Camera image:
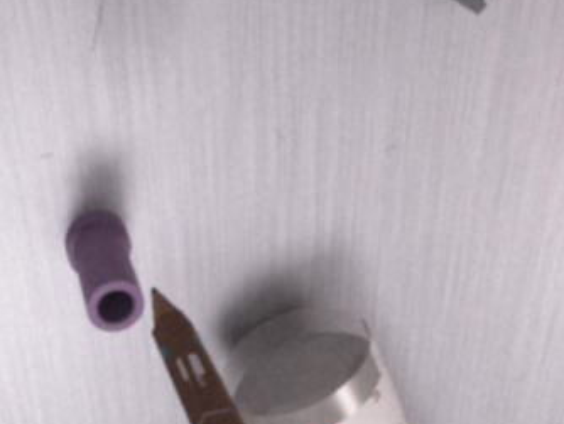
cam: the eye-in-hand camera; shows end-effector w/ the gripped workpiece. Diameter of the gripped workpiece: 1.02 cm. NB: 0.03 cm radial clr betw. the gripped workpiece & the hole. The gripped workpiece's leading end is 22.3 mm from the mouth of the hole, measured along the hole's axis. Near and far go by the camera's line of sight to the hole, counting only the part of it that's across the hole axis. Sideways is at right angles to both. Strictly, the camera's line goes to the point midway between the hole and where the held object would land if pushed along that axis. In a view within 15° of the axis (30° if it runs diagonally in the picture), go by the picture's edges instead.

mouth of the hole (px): [115, 307]
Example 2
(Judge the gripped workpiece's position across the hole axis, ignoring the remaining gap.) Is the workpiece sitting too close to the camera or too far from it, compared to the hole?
Too close
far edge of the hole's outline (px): [120, 321]
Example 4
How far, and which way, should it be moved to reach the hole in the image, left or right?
11 mm left
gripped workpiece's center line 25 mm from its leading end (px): [172, 329]
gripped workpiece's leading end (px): [153, 288]
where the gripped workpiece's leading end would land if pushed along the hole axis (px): [139, 250]
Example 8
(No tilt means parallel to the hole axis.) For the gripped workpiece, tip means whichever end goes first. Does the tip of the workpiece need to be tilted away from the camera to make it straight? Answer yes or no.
no
